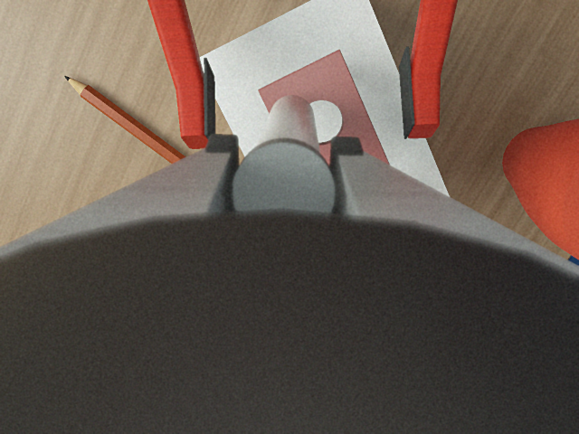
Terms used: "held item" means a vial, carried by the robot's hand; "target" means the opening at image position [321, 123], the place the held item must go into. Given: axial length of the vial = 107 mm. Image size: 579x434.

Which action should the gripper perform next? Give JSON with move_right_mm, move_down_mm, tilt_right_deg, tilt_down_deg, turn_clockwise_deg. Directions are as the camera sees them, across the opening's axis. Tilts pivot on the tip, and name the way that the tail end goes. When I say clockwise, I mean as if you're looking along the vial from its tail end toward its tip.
{"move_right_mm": 11.5, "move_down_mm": 2.8, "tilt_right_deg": 0, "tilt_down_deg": -2, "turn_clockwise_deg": 0}
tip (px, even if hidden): (292, 117)
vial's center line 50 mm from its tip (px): (289, 140)
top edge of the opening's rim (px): (321, 100)
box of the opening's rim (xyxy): [299, 100, 343, 144]
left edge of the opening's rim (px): (299, 122)
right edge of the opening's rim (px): (343, 123)
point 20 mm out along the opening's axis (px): (323, 129)
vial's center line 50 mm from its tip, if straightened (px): (290, 135)
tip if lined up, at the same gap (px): (322, 124)
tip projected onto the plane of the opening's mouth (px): (292, 115)
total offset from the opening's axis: 12 mm
